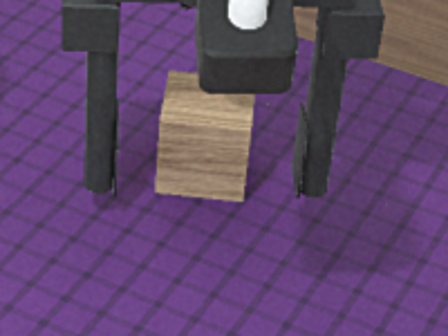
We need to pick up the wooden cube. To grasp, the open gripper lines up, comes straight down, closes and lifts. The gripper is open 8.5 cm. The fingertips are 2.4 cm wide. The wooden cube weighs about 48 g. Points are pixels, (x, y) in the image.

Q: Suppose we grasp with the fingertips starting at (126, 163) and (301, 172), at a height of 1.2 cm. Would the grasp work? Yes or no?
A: Yes
